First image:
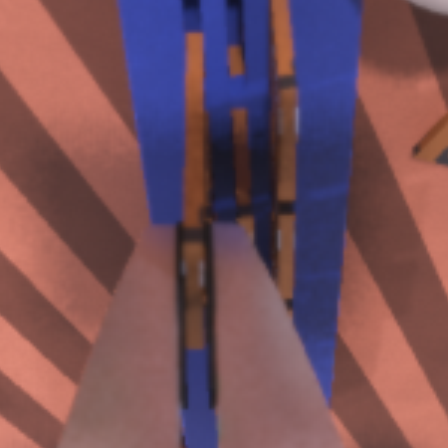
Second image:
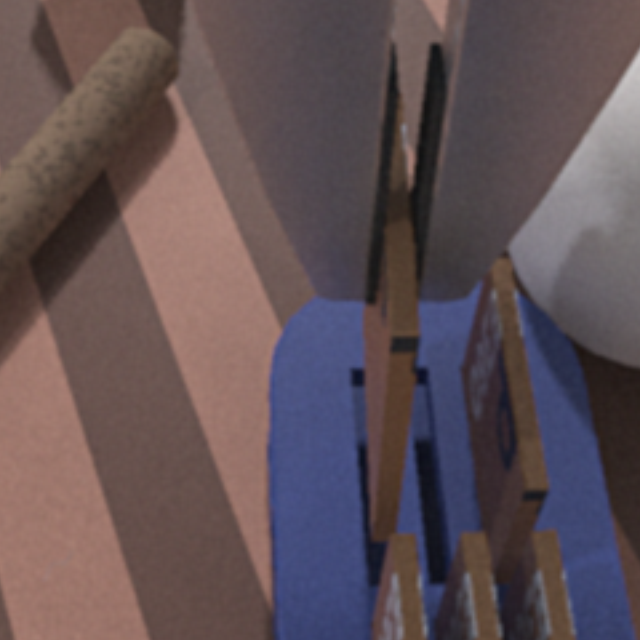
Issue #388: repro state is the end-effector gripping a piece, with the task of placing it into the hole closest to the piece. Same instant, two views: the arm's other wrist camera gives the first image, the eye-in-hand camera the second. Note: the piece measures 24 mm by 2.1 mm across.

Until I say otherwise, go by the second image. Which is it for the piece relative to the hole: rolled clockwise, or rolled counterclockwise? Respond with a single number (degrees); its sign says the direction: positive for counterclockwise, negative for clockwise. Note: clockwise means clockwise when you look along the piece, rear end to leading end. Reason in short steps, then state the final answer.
Across its leading end, its midline runs from (366, 426) to (389, 426)
Matched to the hole, that would run from (366, 426) to (389, 425)
So it's rolled about 2° clockwise
Answer: -2
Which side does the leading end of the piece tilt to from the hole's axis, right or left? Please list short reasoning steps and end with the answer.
Leading end at (378, 426)
30 mm back along its center line: (395, 221)
If it were straight, that would be at (408, 230)
The difference has a component of 14.4 px left
At about 13.17 px/mm, that's 14.4 / 13.17 = 1.1 mm
Its rear end leans asin(1.1 / 30) = 2° that way, so its leading end points right
Answer: right
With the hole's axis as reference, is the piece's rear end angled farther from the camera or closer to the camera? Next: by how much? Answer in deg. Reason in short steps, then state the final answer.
If it were straight, the piece would be seen about 30° from end-on
It's seen about 31° from end-on
Its rear end leans 31 - 30 = 1° farther from the camera, so its leading end points closer to the camera
Answer: farther, 1°
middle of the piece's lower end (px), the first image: (195, 94)
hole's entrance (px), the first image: (194, 41)
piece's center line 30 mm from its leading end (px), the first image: (194, 286)
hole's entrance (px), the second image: (370, 471)
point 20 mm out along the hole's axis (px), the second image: (387, 364)
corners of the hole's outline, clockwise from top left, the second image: (349, 368), (373, 367), (393, 586), (367, 587)
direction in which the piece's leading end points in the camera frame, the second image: [0.02, 0.61, 0.79]
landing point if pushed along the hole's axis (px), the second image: (370, 472)
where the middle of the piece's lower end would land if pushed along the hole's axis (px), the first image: (194, 42)
